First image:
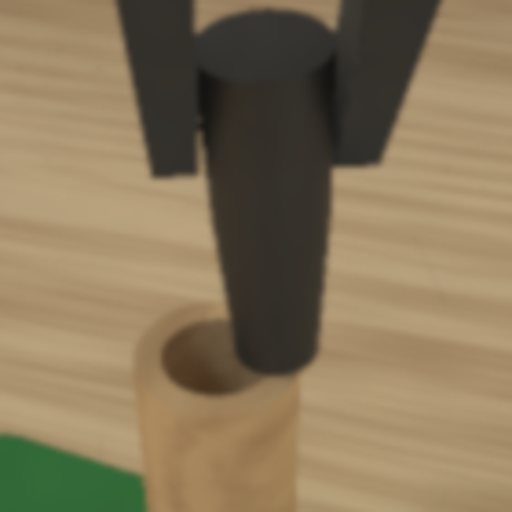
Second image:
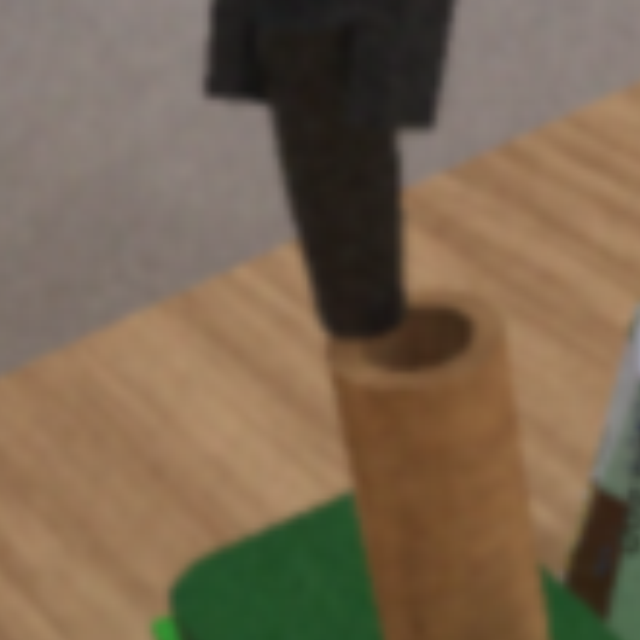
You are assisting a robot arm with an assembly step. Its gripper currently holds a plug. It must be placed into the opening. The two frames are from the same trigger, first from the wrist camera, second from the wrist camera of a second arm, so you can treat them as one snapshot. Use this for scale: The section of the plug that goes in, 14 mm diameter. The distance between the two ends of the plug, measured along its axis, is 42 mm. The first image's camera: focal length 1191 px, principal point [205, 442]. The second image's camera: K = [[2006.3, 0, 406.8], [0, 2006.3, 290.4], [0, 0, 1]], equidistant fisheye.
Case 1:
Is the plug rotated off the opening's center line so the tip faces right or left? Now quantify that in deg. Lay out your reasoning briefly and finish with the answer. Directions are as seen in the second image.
Tip at [362, 315]
30 mm back along its center line: [331, 98]
If it were straight, that would be at [321, 96]
The difference has a component of 9.2 px right
At about 8.77 px/mm, that's 9.2 / 8.77 = 1.0 mm
Its tail end leans asin(1.0 / 30) = 2° that way, so its tip points left
Answer: 2° left
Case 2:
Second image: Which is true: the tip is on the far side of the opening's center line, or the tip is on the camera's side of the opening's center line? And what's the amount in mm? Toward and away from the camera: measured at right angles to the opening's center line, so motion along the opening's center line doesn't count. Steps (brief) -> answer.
The second image: tip at [362, 315], opening at [415, 337]
The first image: tip at [277, 347], opening at [216, 356]
Let g be the gap along the axis, d the offset away from the second image's camera, and s the offset to the right in the second image
s ≈ -5.8 mm
In the second image it looks 3.7 mm out along the axis: 0.84 g + 0.54 d + 0.01 s = 3.7
In the first image it looks 0.9 mm out along the axis: 0.73 g - 0.51 d - 0.46 s = 0.9
Solving: g = 1.2 mm, d = 5.1 mm
Answer: 5.1 mm to the far side
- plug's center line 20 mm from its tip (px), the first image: [271, 220]
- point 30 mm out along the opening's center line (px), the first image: [210, 156]
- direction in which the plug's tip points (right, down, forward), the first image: [0.08, 0.68, 0.73]
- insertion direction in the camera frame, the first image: [0.03, 0.68, 0.73]
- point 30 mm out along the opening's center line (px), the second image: [377, 115]
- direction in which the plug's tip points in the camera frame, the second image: [0.11, 0.83, 0.54]
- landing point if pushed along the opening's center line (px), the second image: [363, 323]
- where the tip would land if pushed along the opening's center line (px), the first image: [276, 353]
